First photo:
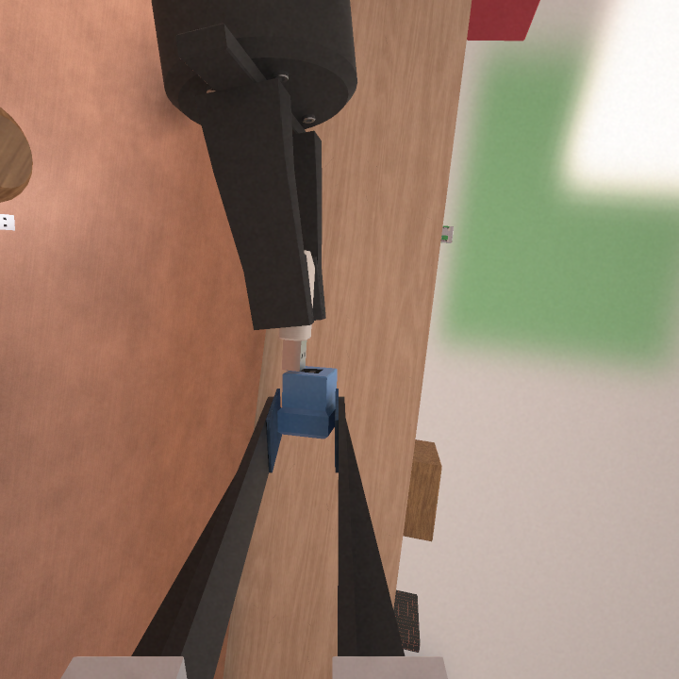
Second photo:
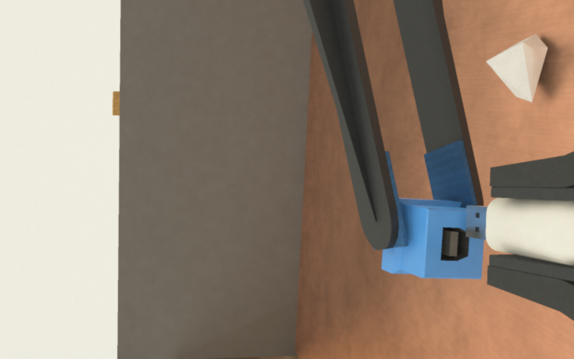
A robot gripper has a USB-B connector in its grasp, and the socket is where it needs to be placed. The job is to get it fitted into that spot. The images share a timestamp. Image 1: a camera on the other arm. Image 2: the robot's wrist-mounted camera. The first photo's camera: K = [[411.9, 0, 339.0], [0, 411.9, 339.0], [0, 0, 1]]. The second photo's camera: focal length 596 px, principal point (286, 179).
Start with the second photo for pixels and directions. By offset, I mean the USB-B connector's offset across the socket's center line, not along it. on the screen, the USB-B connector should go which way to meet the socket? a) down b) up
a
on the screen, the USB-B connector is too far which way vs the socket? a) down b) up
b
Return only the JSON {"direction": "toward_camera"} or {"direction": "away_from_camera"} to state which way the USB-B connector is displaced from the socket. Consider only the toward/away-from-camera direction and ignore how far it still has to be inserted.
{"direction": "away_from_camera"}
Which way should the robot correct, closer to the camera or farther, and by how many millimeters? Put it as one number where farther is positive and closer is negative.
-4 mm
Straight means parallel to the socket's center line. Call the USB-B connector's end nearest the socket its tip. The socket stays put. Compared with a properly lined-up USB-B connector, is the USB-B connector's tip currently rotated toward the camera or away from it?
The tip is rotated 2° away from the camera.
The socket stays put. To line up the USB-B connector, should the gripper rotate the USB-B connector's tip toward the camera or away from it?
Rotate the tip 2° toward the camera.
